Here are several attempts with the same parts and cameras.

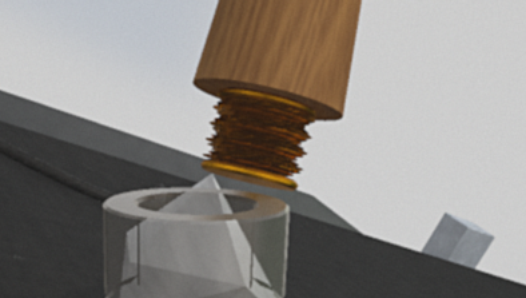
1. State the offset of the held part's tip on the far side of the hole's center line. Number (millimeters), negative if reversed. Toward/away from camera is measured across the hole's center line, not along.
8.1
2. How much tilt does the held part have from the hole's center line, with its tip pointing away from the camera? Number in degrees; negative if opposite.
-12
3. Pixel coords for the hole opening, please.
(196, 202)
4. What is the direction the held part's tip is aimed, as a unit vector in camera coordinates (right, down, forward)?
[-0.23, 0.97, 0.12]

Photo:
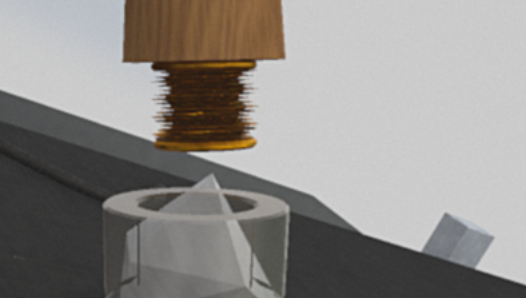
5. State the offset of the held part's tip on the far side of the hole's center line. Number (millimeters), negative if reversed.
4.7
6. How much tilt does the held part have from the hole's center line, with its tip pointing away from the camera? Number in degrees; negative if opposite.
-1
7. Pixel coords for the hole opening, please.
(196, 202)
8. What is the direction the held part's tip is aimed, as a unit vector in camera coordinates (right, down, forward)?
[0.02, 0.96, 0.29]

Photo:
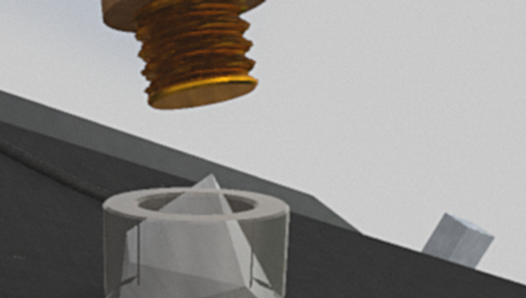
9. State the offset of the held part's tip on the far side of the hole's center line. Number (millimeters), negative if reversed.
-2.5
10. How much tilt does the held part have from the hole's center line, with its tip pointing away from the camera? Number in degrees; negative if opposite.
-13
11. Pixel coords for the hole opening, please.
(196, 202)
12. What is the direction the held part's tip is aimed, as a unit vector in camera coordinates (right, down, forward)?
[0.17, 0.98, 0.10]

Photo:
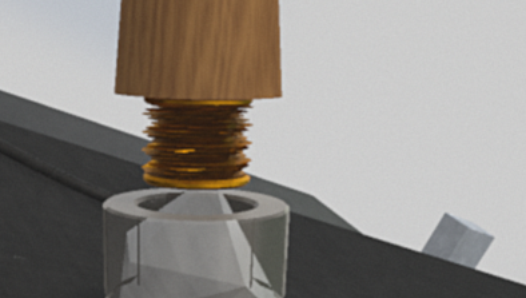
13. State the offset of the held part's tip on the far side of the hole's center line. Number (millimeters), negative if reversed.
0.0
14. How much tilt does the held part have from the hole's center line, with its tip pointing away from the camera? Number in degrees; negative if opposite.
0
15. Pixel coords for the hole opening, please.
(196, 202)
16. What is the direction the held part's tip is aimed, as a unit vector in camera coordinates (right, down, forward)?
[-0.02, 0.95, 0.32]

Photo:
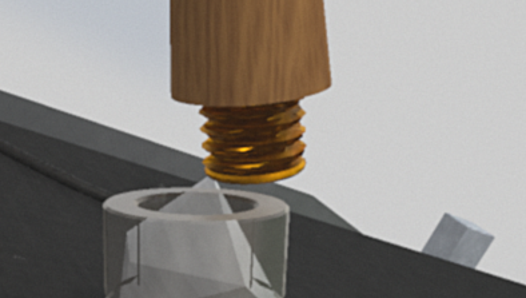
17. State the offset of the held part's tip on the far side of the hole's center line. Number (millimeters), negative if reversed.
7.4
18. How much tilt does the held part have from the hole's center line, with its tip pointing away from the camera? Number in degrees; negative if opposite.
8
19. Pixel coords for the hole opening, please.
(196, 202)
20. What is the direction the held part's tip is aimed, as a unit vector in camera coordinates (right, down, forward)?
[0.09, 0.90, 0.44]

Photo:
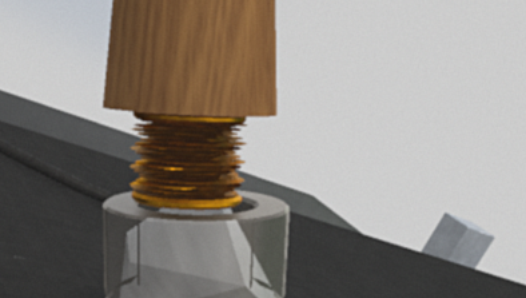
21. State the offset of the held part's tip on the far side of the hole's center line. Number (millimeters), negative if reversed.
-5.2
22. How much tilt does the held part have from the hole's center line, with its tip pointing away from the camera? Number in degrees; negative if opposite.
-2
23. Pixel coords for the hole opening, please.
(196, 202)
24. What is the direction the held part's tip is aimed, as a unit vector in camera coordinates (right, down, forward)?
[-0.04, 0.96, 0.29]

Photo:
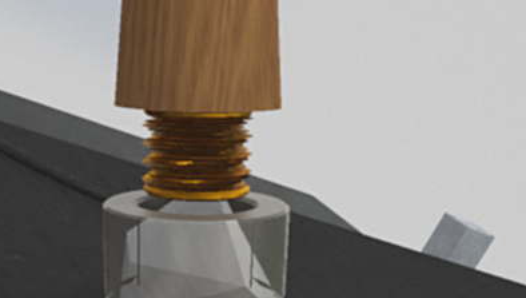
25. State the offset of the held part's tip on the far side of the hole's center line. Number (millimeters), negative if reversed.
0.0
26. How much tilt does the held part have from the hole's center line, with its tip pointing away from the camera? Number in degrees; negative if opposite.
0
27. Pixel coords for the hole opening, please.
(196, 202)
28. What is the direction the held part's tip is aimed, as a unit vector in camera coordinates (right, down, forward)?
[-0.02, 0.95, 0.32]

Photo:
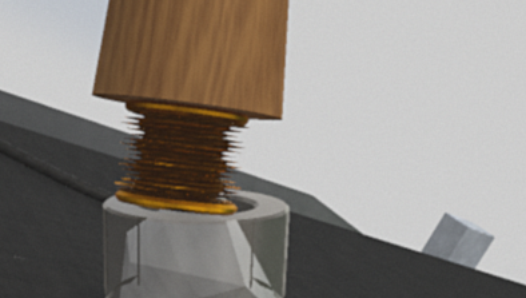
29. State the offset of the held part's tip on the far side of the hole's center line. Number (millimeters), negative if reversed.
-16.0
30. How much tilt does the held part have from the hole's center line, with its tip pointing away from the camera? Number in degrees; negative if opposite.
-7
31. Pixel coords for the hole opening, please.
(196, 202)
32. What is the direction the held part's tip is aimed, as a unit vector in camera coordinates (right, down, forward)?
[-0.12, 0.97, 0.20]
